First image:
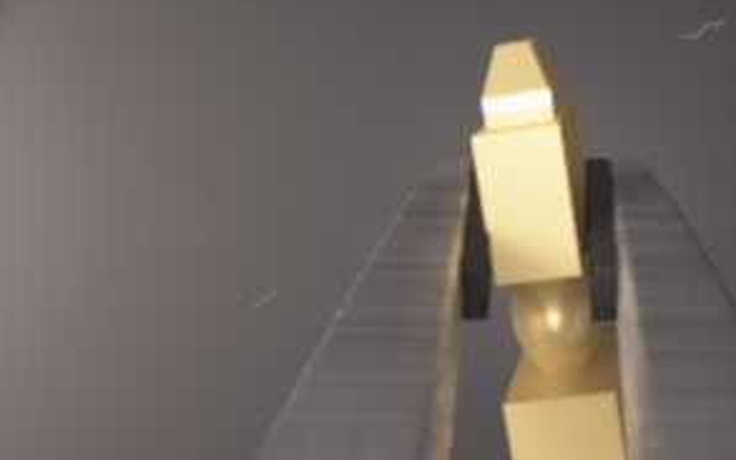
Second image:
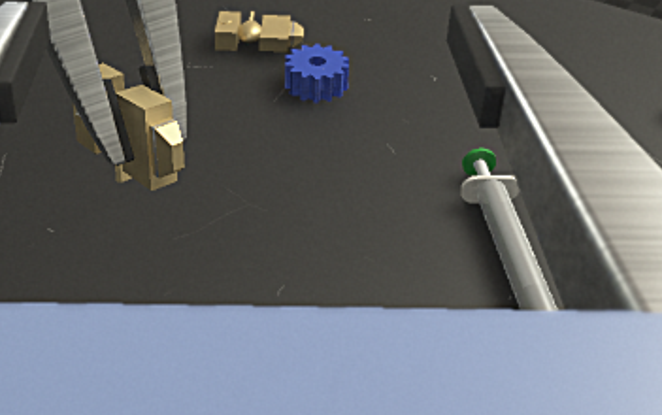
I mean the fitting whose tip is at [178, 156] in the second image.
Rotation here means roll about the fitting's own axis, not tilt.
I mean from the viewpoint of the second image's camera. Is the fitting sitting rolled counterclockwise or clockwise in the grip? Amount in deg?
Clockwise, 6°
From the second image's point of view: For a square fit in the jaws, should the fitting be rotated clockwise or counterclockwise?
Counterclockwise
